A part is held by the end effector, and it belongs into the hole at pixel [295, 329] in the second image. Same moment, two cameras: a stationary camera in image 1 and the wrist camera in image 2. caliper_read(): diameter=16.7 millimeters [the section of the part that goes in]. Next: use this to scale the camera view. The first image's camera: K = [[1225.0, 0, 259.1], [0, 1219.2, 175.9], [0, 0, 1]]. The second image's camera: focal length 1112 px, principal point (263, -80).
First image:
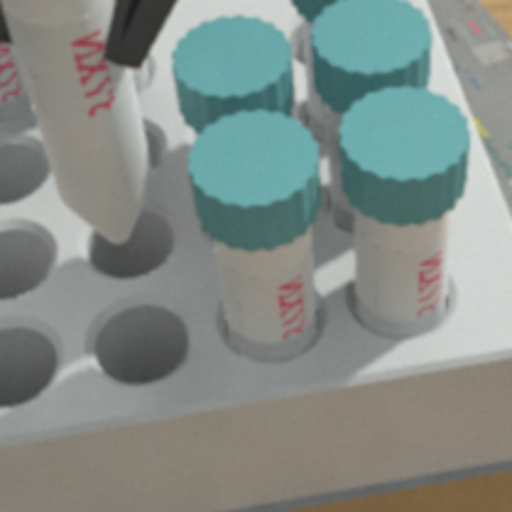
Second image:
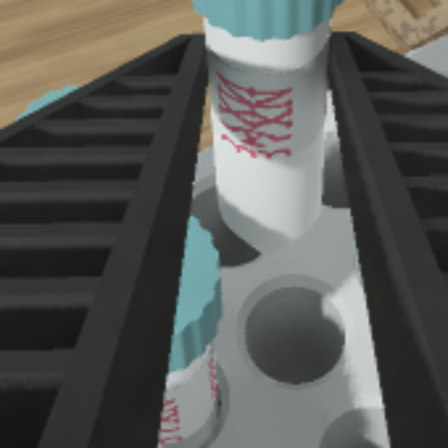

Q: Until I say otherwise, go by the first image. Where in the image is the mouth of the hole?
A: (129, 238)
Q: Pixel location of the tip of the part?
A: (118, 234)
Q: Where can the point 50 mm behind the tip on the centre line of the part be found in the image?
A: (67, 31)
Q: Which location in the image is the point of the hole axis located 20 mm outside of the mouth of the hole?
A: (112, 170)
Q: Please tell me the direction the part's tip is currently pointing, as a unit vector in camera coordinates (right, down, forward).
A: [0.07, 0.66, 0.74]
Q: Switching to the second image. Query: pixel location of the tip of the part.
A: (270, 245)
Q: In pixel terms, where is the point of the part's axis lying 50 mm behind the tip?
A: (268, 62)
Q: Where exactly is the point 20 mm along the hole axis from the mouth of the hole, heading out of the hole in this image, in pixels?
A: (296, 273)
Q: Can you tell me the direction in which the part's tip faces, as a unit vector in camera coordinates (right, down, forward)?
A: [0.01, 0.71, 0.70]
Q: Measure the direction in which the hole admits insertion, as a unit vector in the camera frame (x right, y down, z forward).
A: [0.01, 0.71, 0.70]
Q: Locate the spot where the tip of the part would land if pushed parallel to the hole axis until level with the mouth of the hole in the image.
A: (271, 281)
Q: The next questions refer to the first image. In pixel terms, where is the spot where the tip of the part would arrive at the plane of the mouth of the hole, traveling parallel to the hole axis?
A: (129, 277)
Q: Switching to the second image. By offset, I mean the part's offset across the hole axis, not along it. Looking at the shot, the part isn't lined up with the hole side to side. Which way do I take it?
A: Right
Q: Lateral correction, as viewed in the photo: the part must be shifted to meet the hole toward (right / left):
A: Right
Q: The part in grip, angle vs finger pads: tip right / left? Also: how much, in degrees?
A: 0°
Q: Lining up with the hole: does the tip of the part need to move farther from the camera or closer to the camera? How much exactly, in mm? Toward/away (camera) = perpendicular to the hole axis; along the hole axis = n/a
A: closer, 9 mm
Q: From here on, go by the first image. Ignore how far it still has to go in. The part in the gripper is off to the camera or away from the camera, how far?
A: To the camera, 10 mm.
